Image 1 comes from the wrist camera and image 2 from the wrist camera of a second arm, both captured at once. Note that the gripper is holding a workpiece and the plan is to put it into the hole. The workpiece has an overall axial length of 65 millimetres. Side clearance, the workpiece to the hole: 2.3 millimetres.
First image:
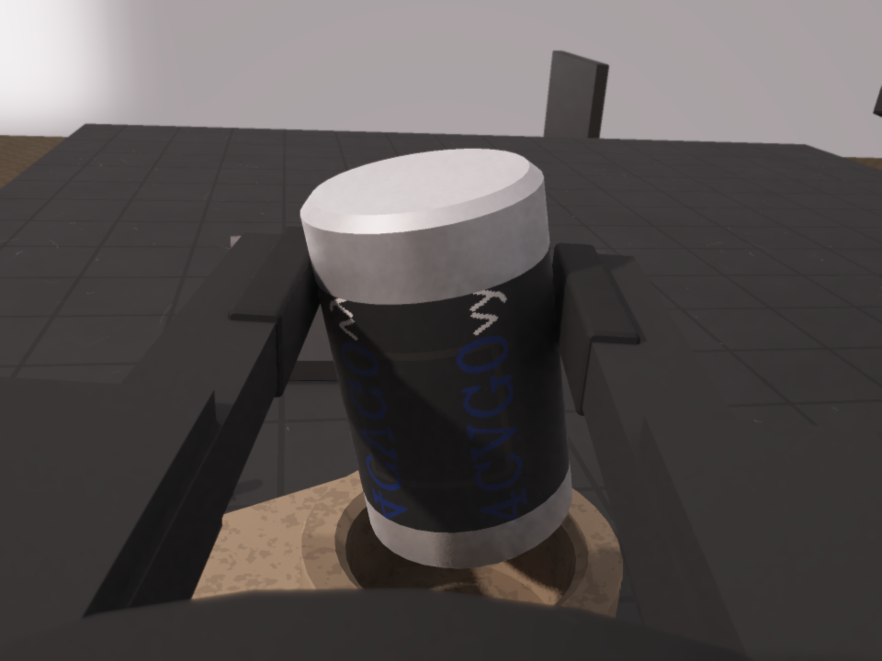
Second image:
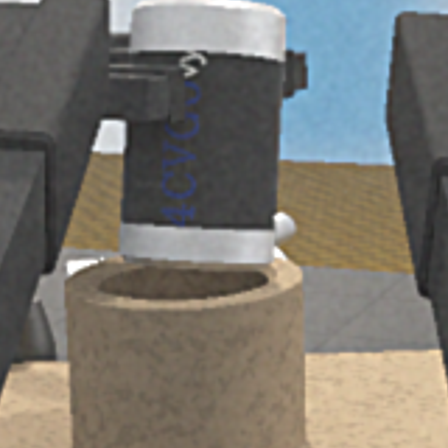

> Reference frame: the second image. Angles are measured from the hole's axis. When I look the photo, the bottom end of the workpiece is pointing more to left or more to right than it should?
left
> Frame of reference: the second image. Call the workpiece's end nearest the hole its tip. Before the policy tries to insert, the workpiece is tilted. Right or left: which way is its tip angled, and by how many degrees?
Left, 5 degrees
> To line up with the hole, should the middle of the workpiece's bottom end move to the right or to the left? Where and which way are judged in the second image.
left
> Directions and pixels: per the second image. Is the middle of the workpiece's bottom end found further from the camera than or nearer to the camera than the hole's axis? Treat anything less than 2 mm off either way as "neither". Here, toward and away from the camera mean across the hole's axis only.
nearer
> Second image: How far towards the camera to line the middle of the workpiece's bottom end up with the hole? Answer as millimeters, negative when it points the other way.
-4.4
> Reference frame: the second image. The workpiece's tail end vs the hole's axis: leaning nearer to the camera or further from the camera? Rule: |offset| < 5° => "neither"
further
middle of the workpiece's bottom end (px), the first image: (471, 504)
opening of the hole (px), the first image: (461, 536)
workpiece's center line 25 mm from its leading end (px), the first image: (453, 393)
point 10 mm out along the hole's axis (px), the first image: (465, 492)
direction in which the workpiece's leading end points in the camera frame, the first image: [0.14, 0.89, 0.43]
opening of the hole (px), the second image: (183, 275)
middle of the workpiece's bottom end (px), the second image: (195, 265)
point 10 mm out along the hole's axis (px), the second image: (182, 237)
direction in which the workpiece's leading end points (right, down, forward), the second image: [-0.05, 1.00, -0.02]
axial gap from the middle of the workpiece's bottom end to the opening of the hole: 3.7 mm
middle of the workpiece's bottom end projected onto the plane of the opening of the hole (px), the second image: (196, 279)
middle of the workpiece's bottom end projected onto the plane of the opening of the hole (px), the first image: (469, 520)
